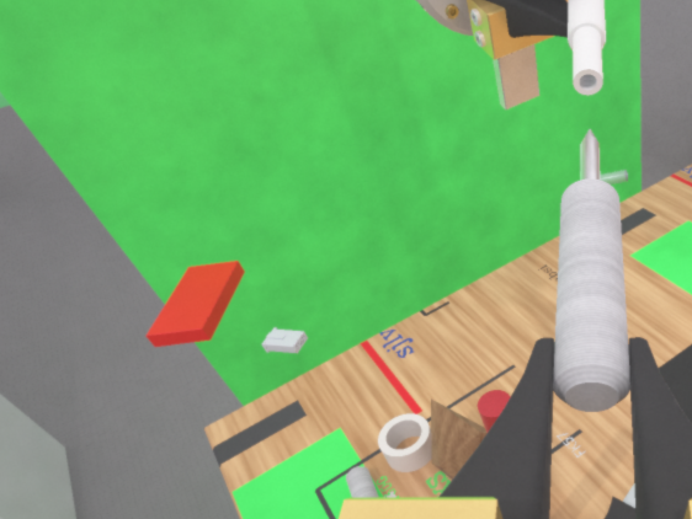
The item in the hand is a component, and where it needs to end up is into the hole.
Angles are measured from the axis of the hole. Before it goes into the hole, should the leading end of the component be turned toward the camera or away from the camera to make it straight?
toward
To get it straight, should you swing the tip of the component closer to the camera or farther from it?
closer
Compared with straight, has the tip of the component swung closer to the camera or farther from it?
farther
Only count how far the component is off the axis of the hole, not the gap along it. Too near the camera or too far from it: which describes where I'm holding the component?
Too near the camera.
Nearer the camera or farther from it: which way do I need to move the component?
Farther from it.
